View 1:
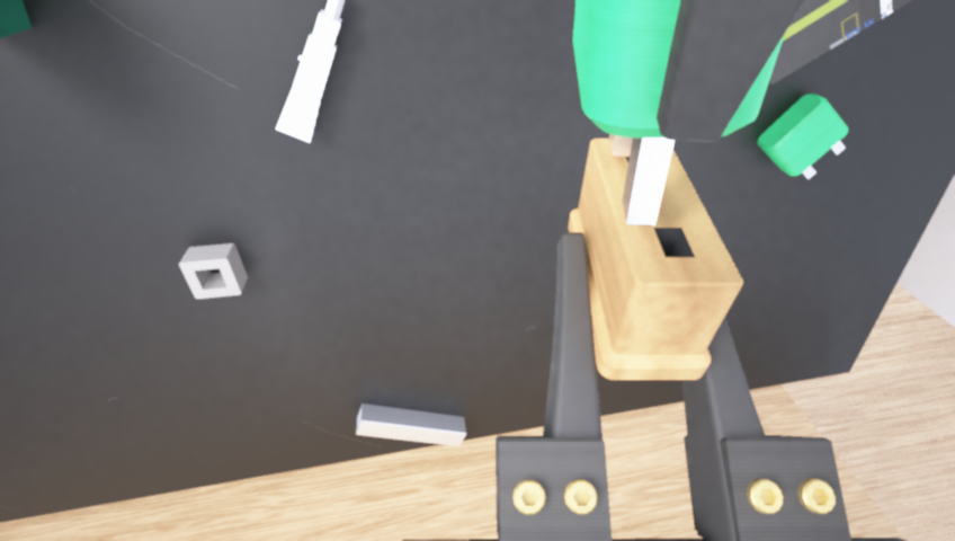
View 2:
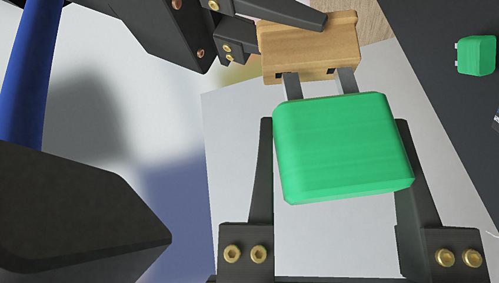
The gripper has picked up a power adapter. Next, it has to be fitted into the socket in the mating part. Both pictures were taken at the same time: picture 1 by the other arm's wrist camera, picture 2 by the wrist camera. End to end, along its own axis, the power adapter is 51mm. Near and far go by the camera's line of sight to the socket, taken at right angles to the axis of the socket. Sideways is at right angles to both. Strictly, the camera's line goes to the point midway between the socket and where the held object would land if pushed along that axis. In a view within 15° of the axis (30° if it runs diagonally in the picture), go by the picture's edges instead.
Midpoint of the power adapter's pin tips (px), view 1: (628, 179)
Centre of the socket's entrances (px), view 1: (655, 198)
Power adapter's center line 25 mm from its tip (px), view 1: (657, 15)
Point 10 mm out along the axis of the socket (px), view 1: (671, 146)
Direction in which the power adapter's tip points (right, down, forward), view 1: [0.04, 0.77, 0.64]
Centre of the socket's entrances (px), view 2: (308, 73)
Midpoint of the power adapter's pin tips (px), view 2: (315, 71)
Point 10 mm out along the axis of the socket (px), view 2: (311, 93)
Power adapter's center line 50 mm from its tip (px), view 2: (346, 194)
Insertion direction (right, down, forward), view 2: [-0.03, -0.95, 0.30]
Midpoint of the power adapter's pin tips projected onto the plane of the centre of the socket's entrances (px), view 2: (314, 66)
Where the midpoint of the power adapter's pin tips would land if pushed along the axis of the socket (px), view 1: (625, 191)
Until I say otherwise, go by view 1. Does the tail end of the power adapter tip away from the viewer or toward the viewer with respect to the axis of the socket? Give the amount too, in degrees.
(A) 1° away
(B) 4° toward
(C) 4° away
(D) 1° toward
C
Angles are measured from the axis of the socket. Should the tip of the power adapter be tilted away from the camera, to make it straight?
Yes
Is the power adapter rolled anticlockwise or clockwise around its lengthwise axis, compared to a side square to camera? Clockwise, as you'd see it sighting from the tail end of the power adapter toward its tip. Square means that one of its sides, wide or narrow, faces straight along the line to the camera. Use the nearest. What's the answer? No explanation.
Anticlockwise
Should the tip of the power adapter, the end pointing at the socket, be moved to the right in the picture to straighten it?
No
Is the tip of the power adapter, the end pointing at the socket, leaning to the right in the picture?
Yes
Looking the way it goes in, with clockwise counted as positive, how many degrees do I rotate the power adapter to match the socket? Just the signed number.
-7
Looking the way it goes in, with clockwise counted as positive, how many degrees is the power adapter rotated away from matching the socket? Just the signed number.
+7
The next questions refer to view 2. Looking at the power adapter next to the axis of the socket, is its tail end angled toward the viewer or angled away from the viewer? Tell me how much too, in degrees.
Toward, 1°
